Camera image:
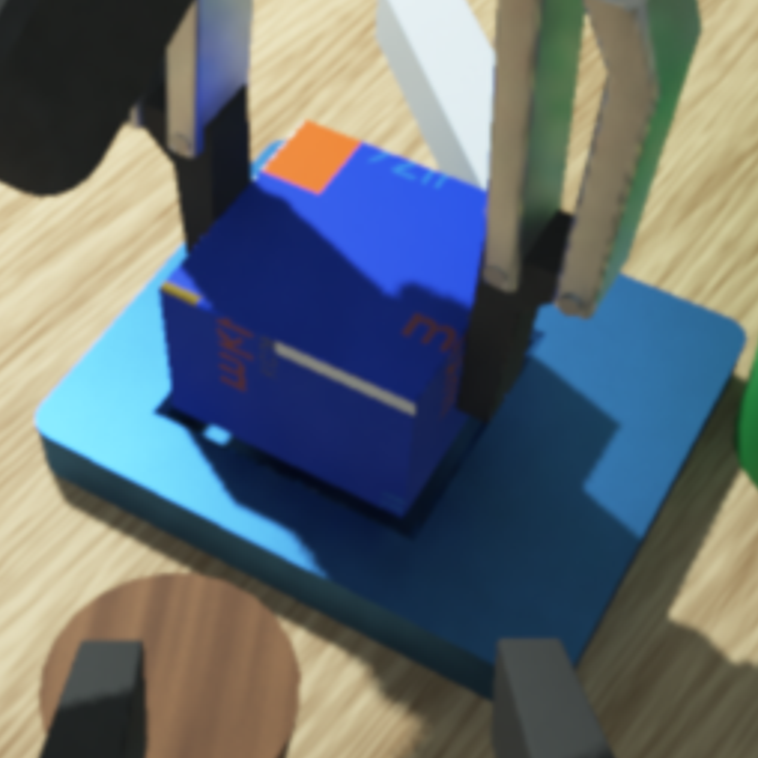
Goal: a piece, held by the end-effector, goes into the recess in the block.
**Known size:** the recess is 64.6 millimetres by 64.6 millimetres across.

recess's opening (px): (353, 372)
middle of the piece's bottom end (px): (350, 372)
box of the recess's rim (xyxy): [163, 236, 535, 530]
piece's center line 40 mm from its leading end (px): (355, 252)
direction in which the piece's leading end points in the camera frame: [0.01, 0.57, 0.82]
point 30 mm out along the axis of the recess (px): (358, 286)
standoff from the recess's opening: 2.2 mm
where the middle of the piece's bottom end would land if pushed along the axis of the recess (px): (349, 378)
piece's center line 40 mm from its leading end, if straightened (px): (356, 252)
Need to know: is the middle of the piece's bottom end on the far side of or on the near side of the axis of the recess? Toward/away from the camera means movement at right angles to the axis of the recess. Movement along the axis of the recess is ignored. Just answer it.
near side
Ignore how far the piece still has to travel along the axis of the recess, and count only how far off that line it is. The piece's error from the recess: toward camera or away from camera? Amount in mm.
Toward camera, 1.7 mm.
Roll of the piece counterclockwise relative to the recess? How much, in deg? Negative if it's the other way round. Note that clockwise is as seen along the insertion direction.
0
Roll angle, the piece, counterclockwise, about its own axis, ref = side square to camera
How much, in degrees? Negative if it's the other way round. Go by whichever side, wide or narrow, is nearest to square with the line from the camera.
-27
